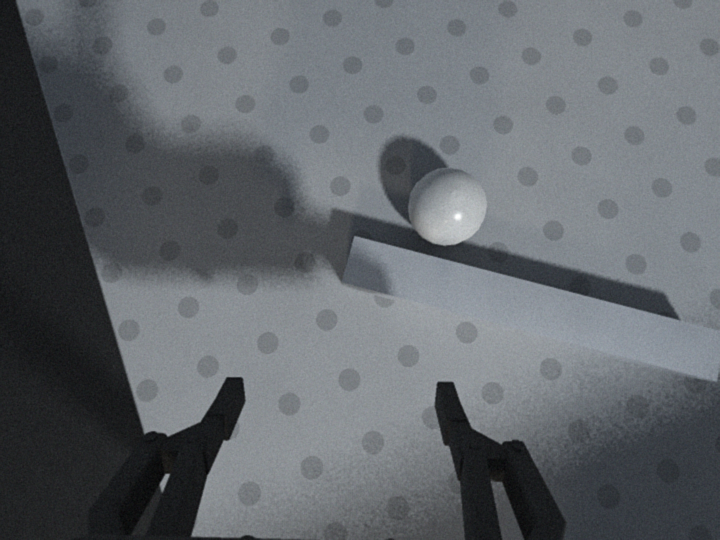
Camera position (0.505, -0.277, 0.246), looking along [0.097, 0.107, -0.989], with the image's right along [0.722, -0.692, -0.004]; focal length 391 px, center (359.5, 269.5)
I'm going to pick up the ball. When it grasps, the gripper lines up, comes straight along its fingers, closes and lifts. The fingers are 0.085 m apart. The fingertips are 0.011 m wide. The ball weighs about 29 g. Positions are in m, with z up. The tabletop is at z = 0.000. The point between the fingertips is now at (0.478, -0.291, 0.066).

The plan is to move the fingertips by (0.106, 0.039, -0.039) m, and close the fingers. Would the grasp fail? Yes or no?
No

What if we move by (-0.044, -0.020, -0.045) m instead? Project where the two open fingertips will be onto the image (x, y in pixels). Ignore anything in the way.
(233, 462) and (389, 465)

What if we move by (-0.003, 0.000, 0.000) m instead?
(240, 393) and (431, 398)

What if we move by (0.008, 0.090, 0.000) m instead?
(131, 236) and (310, 239)

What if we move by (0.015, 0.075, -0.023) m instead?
(185, 255) and (346, 259)

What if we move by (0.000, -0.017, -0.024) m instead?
(281, 407) and (451, 411)

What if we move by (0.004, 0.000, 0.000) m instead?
(251, 383) and (442, 387)
